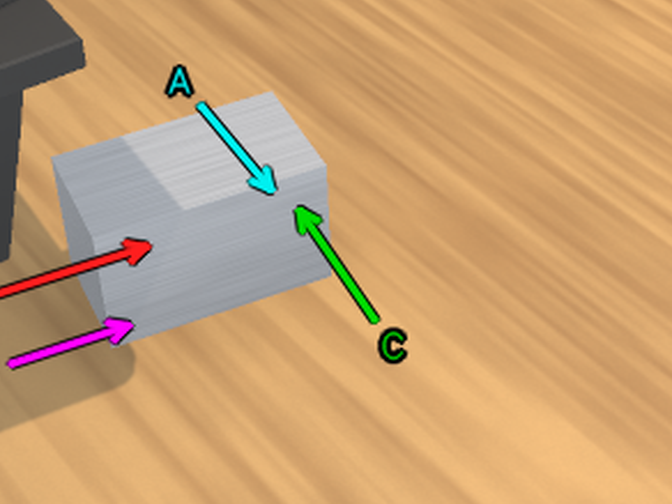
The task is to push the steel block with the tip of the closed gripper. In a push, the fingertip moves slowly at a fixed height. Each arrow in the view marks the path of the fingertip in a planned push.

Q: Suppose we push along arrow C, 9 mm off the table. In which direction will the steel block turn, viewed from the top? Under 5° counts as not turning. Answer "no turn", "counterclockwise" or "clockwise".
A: counterclockwise
